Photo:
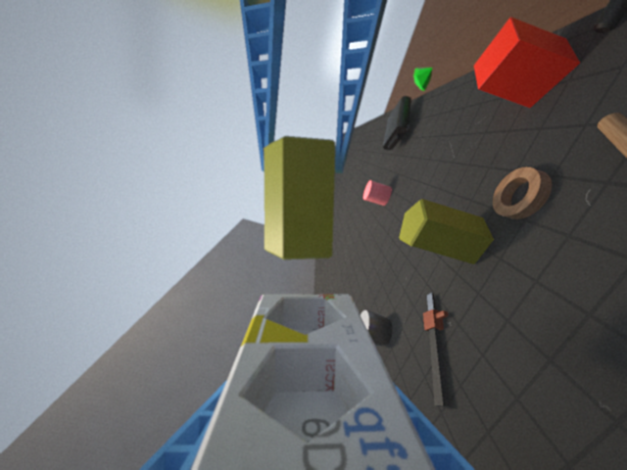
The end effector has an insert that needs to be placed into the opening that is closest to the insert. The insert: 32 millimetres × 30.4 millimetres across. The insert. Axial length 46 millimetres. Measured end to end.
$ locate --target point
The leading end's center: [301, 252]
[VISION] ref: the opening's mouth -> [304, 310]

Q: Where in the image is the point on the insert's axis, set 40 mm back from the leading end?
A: [302, 159]
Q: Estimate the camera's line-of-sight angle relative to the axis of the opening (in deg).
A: 63 degrees
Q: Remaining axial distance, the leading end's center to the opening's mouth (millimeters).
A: 26.5 mm
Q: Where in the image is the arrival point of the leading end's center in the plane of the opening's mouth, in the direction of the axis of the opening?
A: [300, 308]
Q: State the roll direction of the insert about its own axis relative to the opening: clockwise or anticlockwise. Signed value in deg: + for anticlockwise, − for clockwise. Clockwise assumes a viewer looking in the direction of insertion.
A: -26
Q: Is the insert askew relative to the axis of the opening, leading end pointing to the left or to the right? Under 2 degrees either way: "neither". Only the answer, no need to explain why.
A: neither
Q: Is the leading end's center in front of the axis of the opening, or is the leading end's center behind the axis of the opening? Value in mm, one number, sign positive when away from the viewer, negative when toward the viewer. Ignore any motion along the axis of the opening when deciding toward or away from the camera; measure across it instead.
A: +2.0
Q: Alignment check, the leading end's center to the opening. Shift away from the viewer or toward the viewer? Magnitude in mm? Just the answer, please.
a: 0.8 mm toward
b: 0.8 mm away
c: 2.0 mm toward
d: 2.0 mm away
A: c
